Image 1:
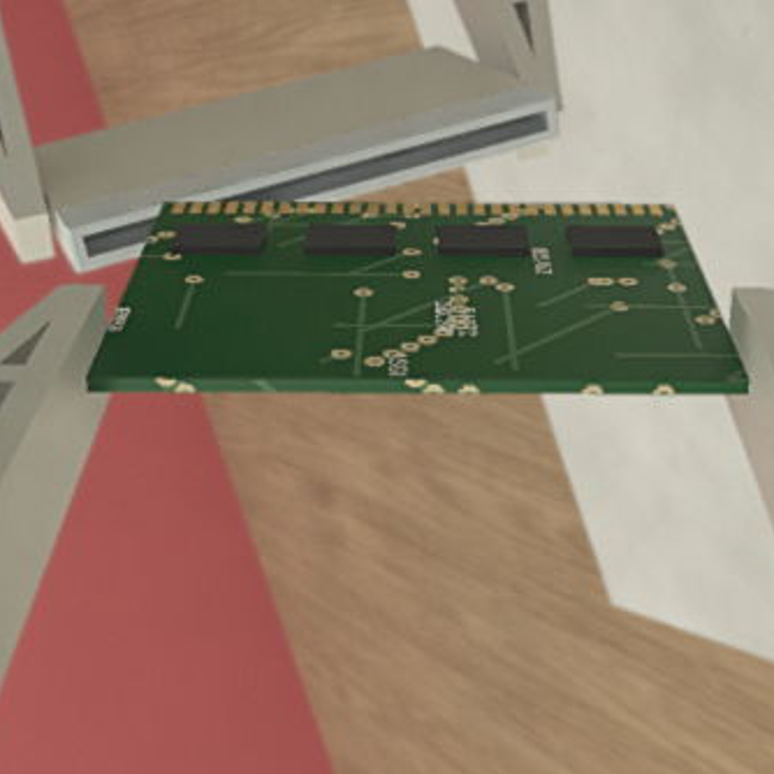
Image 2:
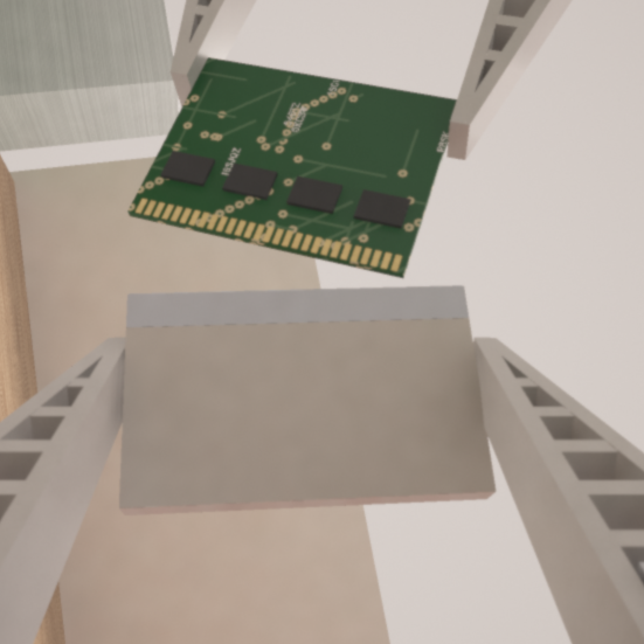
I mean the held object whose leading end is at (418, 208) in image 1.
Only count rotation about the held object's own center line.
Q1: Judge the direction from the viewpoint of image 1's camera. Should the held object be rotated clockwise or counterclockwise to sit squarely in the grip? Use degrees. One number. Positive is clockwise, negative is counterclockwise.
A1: 0
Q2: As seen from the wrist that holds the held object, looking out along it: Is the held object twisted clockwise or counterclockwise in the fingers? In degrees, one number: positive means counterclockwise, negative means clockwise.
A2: 0
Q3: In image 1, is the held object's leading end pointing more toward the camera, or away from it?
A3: away
